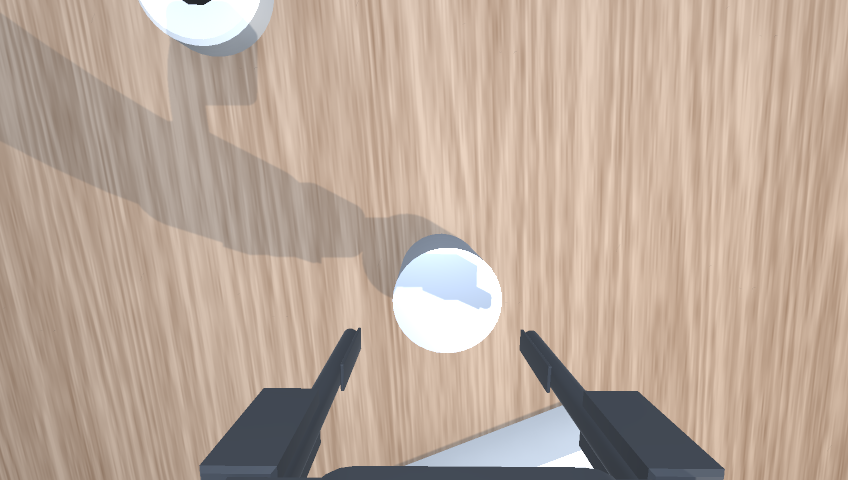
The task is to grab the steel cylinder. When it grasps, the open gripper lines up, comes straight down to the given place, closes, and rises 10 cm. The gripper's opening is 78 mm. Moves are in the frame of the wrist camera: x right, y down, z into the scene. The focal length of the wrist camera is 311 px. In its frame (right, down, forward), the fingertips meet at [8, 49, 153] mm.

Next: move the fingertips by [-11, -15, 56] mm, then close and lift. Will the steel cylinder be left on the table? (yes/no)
yes
